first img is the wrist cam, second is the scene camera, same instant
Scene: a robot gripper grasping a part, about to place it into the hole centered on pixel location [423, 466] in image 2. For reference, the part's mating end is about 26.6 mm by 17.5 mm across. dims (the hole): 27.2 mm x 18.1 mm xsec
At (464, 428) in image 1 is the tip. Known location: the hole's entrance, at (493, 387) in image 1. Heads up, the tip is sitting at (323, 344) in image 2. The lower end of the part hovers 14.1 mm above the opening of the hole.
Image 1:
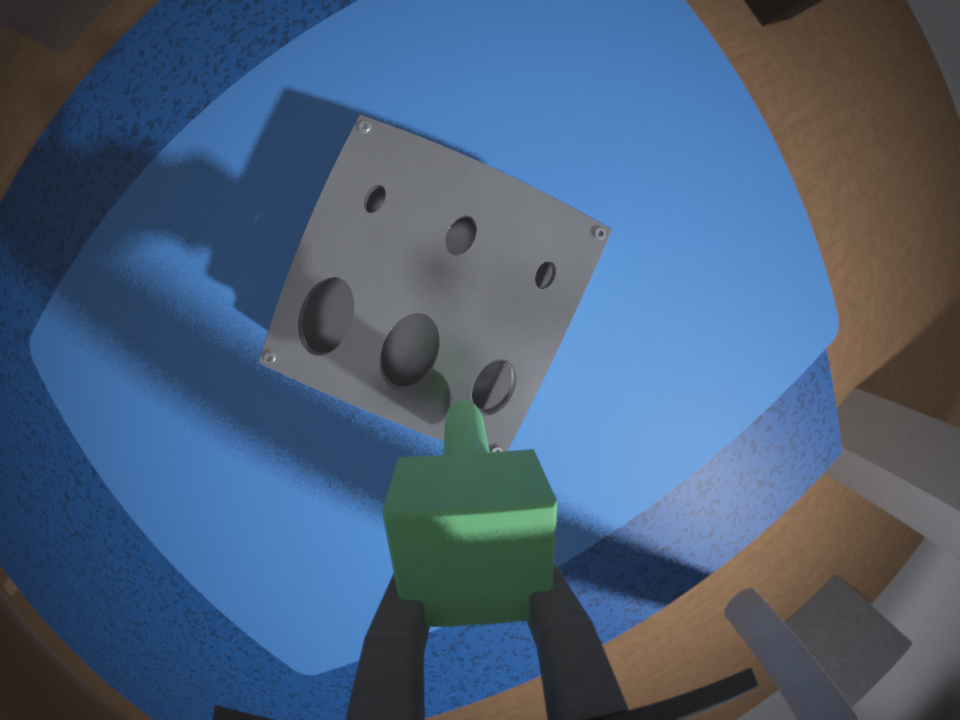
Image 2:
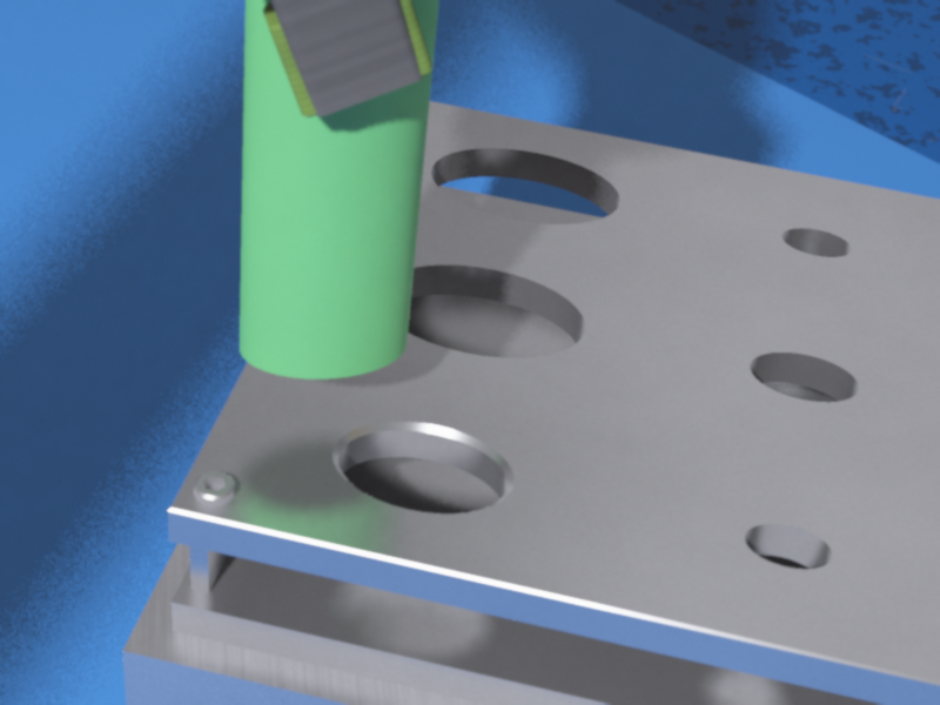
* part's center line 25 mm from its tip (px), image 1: (465, 450)
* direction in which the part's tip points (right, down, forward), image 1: [-0.05, -0.19, 0.98]
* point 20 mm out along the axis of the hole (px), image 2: (432, 369)
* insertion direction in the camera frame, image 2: [-0.09, 0.77, 0.63]
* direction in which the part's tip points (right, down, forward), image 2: [-0.10, 0.80, 0.59]
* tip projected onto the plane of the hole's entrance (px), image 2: (321, 411)
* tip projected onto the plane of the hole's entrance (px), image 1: (462, 417)
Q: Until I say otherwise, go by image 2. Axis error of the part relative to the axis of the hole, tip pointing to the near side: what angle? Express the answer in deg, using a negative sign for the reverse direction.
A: 3
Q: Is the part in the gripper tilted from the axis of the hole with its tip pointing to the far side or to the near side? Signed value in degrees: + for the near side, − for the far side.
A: 3
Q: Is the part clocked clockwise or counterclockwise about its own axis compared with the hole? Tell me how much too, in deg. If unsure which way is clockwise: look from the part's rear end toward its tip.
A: counterclockwise, 27°
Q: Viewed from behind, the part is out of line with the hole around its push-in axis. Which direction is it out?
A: Counterclockwise
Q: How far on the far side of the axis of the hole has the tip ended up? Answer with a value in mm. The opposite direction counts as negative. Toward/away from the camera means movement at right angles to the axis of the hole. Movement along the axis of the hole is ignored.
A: 11
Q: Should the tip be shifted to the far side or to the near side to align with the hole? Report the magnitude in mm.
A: near side, 11 mm
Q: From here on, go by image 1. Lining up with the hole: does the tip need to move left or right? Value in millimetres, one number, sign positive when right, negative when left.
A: 18
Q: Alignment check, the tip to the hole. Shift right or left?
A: right
